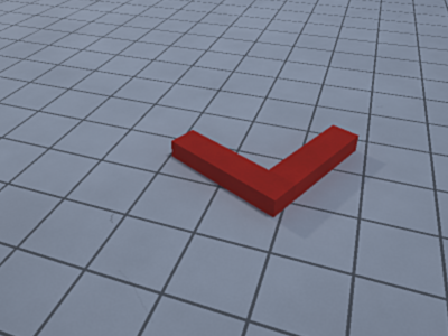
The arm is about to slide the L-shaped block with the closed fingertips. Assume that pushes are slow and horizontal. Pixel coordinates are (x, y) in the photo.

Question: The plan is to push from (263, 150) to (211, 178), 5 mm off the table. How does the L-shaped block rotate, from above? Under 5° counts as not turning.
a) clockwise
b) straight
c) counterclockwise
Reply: c
